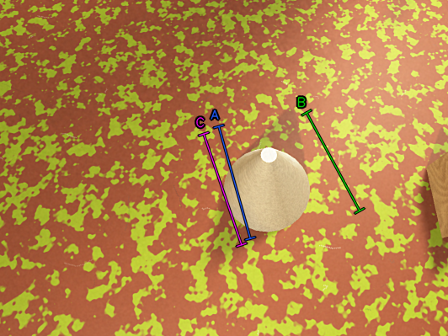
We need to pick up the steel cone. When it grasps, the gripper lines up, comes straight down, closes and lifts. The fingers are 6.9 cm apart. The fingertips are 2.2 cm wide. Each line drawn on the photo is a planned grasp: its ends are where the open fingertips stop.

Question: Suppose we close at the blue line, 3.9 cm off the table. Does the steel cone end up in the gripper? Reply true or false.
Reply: false
